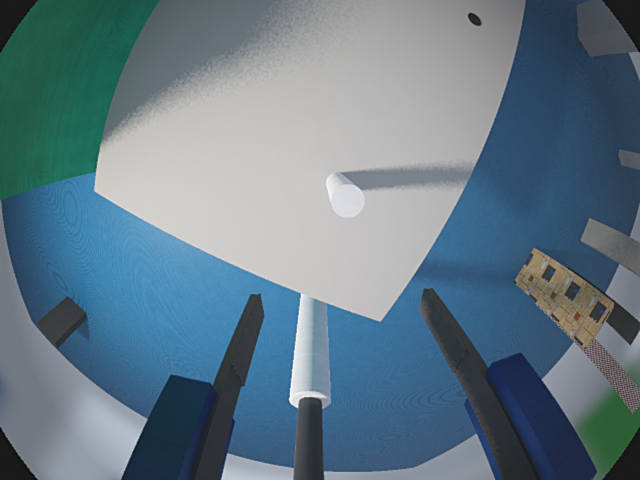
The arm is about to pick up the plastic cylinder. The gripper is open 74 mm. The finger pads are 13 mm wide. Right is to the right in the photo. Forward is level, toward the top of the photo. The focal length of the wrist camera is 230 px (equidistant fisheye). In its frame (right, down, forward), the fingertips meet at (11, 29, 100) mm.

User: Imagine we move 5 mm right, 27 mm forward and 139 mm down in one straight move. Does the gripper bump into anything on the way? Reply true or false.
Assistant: false

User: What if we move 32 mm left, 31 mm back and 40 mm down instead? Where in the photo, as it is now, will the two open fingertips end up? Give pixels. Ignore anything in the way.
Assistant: (235, 303) and (343, 304)

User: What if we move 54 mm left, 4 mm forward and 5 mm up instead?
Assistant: (158, 295) and (304, 302)

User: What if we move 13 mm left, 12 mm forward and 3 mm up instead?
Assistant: (230, 284) and (402, 281)

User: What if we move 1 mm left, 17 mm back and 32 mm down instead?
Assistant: (274, 295) and (394, 292)

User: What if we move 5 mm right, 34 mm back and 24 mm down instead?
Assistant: (286, 325) and (403, 320)

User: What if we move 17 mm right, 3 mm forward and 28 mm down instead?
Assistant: (303, 270) and (429, 265)

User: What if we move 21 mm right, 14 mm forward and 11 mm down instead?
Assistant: (308, 268) and (453, 262)

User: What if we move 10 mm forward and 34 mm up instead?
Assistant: (238, 342) and (462, 330)
